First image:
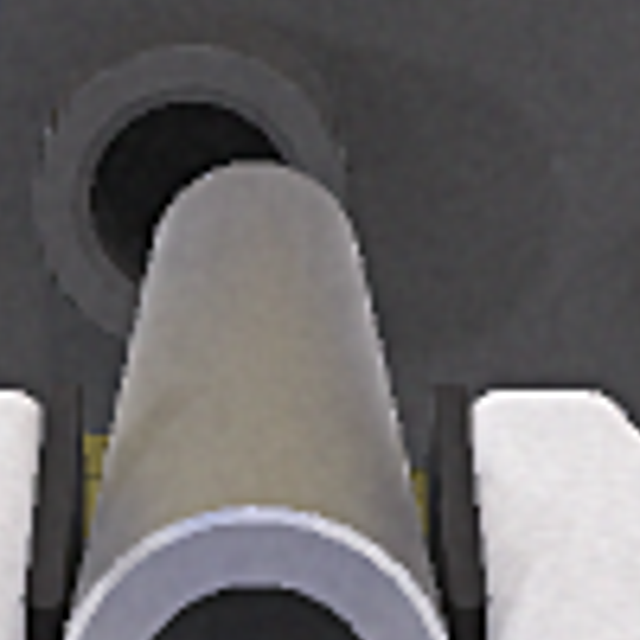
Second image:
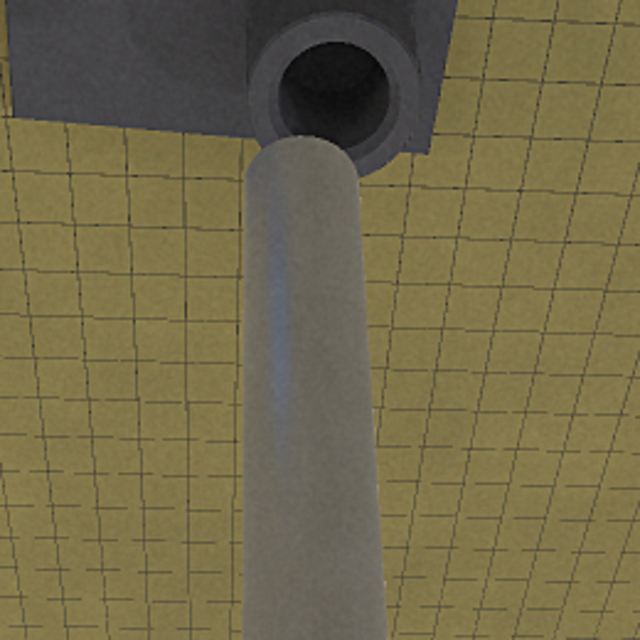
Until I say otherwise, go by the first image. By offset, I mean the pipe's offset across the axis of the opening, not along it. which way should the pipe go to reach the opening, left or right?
left
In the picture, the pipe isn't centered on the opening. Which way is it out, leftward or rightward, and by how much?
Rightward, 4 mm
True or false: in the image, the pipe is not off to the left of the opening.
True
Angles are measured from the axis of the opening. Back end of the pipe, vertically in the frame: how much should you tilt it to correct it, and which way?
5.1°, down
